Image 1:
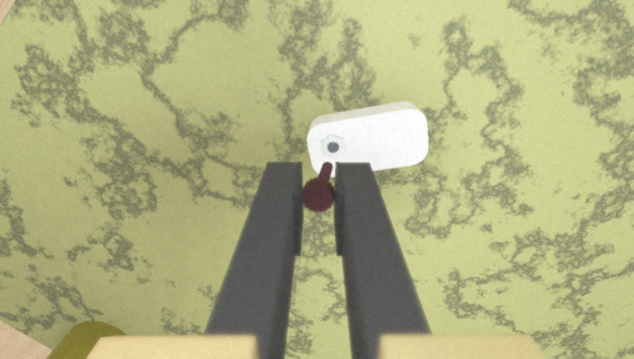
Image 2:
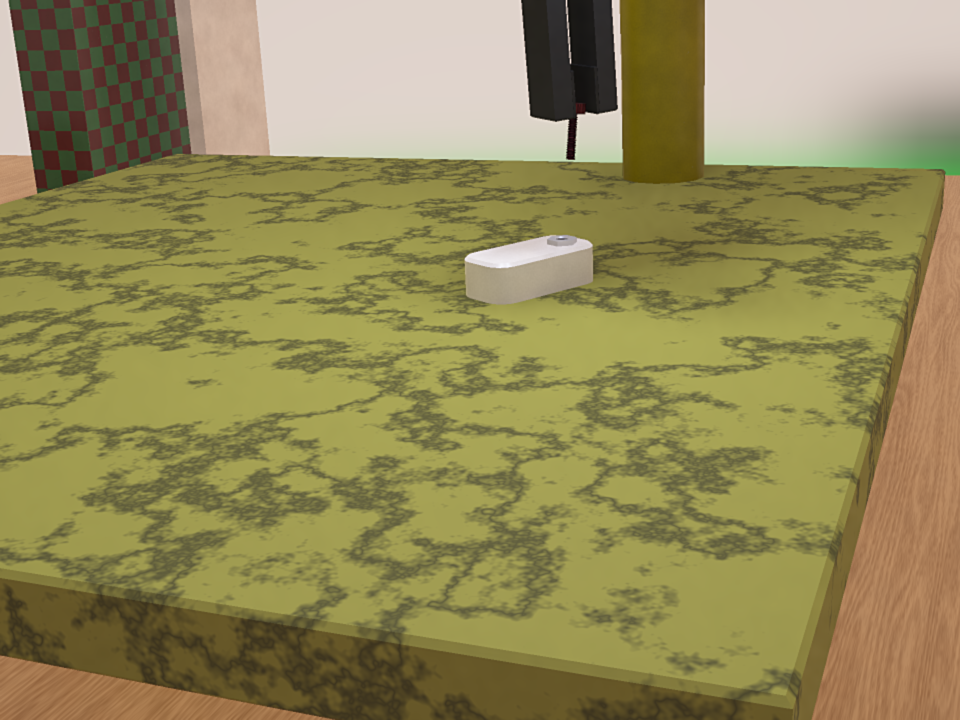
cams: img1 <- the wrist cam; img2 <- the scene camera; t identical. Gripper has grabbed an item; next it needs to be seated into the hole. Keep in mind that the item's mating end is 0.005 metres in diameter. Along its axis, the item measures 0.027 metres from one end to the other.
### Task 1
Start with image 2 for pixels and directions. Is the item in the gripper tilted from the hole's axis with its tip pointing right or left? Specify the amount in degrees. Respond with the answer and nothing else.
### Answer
5° left

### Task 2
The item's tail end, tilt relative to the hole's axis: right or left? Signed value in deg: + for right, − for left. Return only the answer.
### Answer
5

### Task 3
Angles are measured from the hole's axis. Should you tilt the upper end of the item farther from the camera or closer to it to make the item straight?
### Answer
closer

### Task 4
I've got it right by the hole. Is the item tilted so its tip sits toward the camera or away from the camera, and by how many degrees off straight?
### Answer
Tip toward the camera, 3°

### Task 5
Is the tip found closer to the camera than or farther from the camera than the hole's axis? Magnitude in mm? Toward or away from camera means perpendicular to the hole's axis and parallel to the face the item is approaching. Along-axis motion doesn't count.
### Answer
5.0 mm closer
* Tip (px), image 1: (327, 166)
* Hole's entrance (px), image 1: (333, 147)
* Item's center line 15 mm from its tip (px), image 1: (322, 182)
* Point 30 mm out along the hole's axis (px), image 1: (331, 170)
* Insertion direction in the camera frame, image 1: [0.04, -0.44, 0.89]
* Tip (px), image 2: (570, 159)
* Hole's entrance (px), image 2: (561, 238)
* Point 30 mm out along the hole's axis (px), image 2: (560, 179)
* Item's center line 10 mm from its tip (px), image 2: (571, 138)
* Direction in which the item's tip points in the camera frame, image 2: [-0.05, 0.97, 0.26]
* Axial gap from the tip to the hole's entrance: 40.6 mm
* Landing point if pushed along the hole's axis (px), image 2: (572, 240)
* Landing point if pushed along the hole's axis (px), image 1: (330, 135)

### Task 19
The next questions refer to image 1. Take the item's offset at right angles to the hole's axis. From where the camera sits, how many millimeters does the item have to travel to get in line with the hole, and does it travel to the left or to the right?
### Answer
2.1 mm, to the right

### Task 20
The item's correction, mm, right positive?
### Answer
2.1 mm
